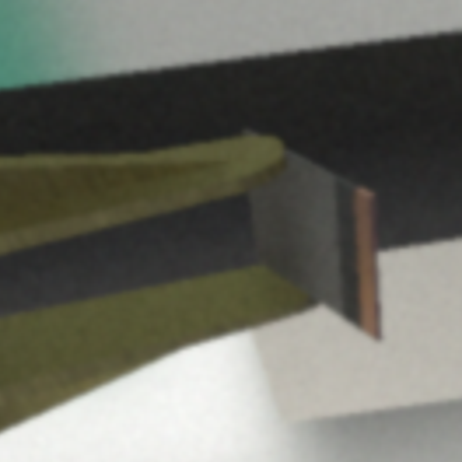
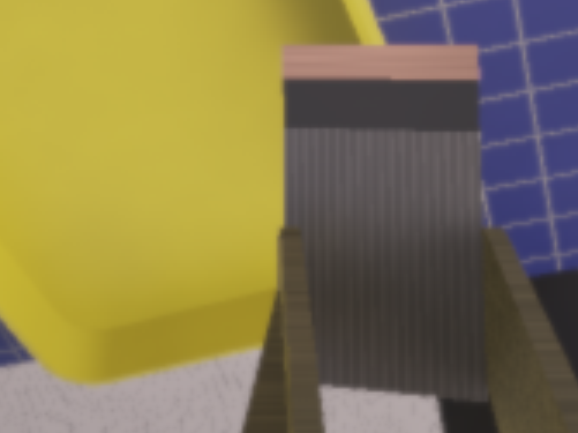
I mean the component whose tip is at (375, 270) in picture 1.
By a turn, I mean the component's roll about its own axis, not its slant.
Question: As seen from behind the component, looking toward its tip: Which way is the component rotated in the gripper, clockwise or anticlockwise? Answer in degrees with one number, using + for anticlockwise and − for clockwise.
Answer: 17
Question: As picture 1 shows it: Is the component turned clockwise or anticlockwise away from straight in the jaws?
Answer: clockwise
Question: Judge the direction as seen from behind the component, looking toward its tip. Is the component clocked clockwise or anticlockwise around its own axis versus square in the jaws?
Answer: anticlockwise
